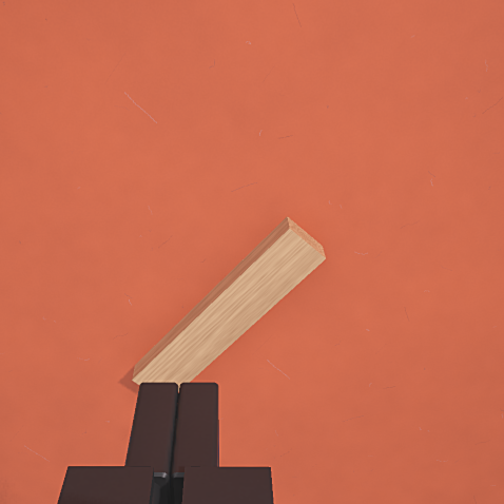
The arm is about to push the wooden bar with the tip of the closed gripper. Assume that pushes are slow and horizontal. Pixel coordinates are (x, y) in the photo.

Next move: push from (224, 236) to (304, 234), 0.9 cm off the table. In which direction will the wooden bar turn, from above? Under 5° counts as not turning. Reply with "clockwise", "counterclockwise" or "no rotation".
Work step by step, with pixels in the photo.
In the photo, it goes mostly right.
The center of mass is at (222, 315).
The push's line passes above the center of mass.
Pushing right, above the center of mass, turns it clockwise.
Answer: clockwise
